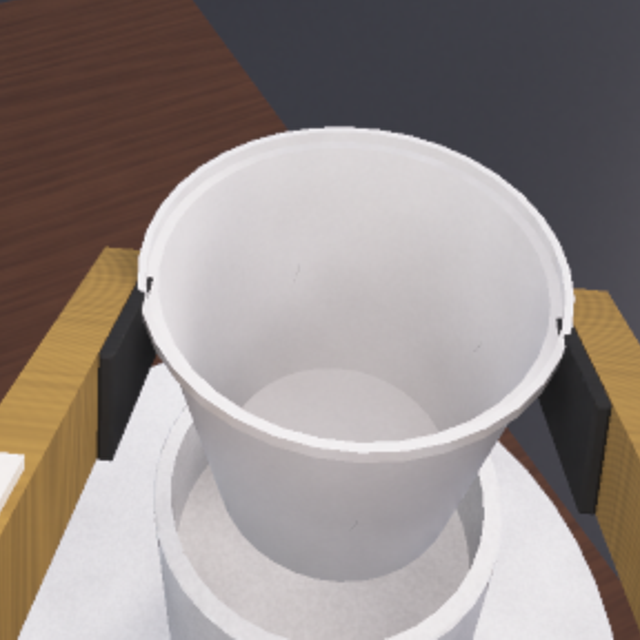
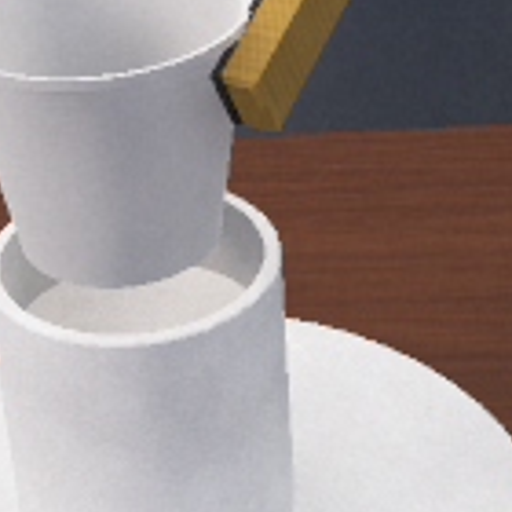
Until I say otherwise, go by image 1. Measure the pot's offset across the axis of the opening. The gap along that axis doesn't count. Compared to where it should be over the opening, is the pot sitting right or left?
right

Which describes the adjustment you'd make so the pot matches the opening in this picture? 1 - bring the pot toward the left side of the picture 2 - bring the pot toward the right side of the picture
1
